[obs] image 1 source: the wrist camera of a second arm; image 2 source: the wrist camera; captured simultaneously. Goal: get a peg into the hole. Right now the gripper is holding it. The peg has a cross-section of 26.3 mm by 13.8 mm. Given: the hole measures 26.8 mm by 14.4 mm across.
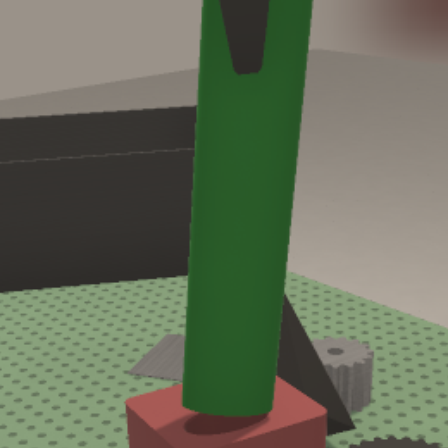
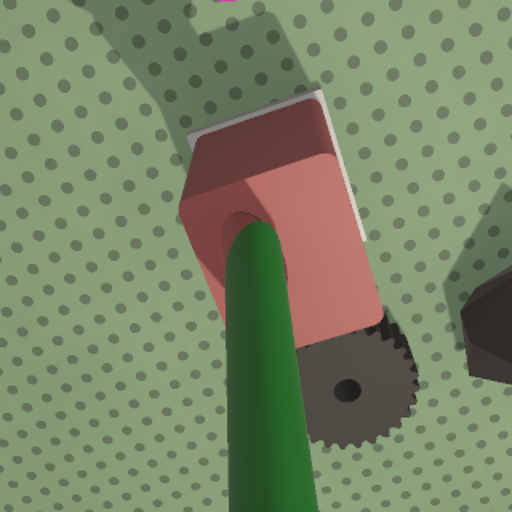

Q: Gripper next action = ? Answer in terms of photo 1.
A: Swing the peg's back end 5° to the left and 4° nearer to the camera, pivoting on its tip. Turn it 28° anticlockwise, as seen from its back end. Then guide it straight in.

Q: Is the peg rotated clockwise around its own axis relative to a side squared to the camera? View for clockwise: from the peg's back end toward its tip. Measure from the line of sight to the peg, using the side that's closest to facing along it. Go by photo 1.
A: No
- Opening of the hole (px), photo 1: (227, 418)
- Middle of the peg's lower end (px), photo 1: (227, 405)
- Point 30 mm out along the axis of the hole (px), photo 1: (225, 321)
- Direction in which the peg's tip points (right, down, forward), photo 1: [-0.06, 0.89, 0.46]
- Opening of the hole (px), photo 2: (253, 262)
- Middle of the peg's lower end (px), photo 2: (253, 268)
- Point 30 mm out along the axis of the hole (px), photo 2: (252, 316)
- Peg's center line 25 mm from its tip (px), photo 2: (257, 324)
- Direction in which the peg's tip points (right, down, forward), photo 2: [-0.06, -0.56, 0.82]
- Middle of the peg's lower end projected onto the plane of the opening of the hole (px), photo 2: (253, 262)
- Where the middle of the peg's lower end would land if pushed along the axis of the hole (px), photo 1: (227, 418)
